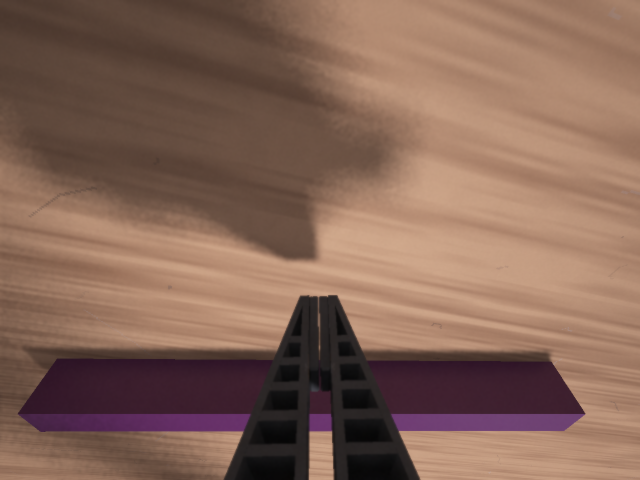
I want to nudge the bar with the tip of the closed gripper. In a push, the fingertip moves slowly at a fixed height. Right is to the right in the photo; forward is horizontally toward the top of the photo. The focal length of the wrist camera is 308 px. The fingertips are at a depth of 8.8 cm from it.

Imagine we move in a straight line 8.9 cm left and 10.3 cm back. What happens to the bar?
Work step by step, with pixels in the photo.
The push goes from (318, 307) to (137, 447).
In the photo, it goes mostly left.
The center of mass is at (310, 394). Projected to the push's height, it's at (310, 409).
The push's line passes above the center of mass.
Pushing left, above the center of mass, turns it counterclockwise.
Answer: It slides, and turns counterclockwise by about 20° (seen from above).

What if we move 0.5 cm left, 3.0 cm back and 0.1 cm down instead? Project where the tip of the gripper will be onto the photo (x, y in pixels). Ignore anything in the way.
(305, 362)

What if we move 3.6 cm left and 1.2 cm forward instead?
(180, 279)

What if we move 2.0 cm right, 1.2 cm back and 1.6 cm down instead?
(375, 293)

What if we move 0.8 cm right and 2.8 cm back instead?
(342, 361)

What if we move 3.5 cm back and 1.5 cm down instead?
(318, 334)
